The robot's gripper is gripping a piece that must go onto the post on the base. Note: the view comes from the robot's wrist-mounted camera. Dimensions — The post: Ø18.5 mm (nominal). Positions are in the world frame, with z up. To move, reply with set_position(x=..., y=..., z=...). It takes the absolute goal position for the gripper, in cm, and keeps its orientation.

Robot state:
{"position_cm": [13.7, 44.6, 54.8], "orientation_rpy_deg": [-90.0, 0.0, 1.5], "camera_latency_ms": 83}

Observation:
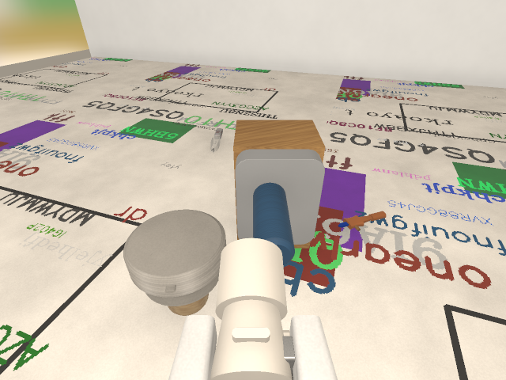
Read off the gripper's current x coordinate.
13.7 cm
